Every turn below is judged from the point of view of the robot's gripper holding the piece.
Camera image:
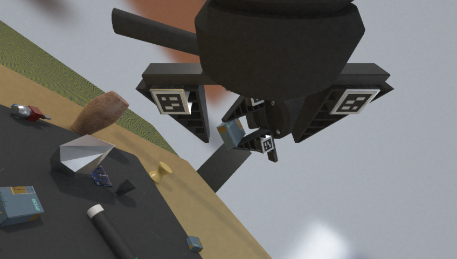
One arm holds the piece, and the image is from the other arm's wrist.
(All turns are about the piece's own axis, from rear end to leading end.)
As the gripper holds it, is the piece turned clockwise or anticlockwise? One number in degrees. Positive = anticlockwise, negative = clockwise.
-11
